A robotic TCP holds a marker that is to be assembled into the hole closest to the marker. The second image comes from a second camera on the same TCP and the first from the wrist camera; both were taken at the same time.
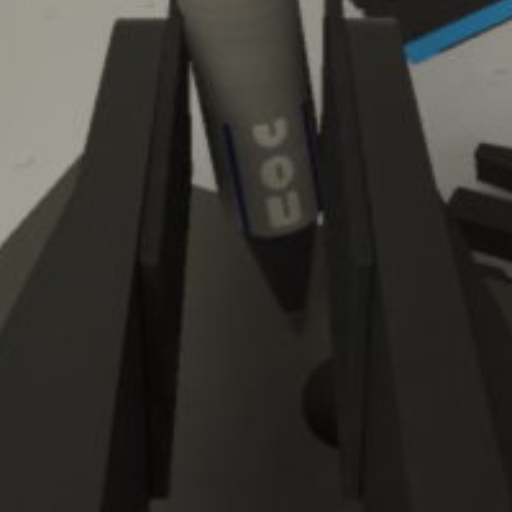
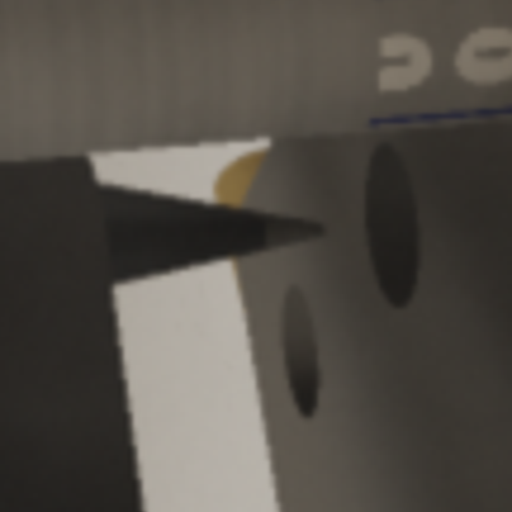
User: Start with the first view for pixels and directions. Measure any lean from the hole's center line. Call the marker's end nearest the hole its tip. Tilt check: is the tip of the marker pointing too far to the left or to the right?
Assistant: left

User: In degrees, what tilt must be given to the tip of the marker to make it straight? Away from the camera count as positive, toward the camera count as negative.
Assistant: +3.2°

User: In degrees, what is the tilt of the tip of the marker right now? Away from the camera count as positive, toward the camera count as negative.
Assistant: -3.2°

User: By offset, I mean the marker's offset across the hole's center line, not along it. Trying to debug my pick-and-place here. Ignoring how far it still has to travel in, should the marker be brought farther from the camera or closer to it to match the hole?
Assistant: Closer

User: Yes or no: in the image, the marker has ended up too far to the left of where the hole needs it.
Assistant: Yes

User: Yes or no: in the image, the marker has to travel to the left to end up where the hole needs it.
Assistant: No
